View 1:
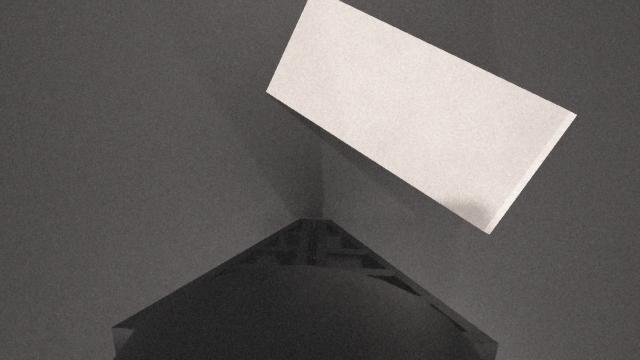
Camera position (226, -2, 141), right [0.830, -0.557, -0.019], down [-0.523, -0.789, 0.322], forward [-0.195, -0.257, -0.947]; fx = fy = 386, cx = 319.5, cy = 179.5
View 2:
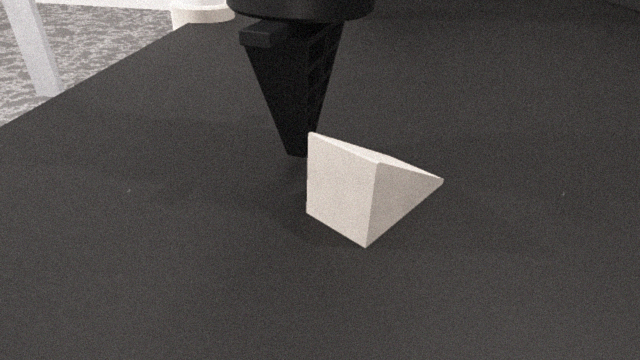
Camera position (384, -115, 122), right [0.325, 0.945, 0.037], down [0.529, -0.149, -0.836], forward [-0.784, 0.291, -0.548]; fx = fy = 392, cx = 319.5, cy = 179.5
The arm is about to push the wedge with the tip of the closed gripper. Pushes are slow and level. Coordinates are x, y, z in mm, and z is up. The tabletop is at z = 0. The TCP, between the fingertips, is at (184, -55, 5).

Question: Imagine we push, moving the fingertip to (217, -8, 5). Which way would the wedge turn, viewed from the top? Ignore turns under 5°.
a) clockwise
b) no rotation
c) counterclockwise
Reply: a
